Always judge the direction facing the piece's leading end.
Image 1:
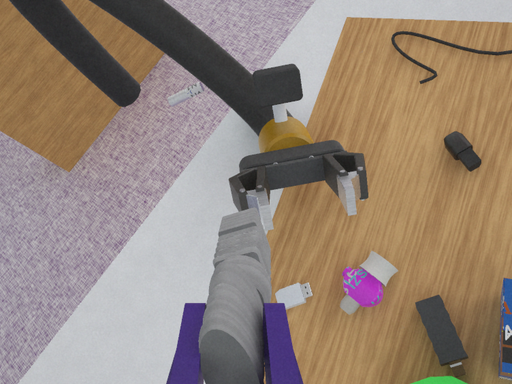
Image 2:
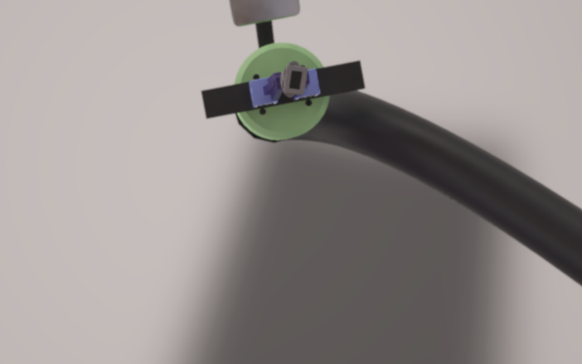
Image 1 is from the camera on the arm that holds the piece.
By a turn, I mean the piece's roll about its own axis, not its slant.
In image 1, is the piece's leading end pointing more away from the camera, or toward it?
away
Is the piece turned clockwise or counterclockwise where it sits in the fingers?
clockwise
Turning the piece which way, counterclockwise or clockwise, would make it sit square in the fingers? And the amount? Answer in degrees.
counterclockwise, 18 deg
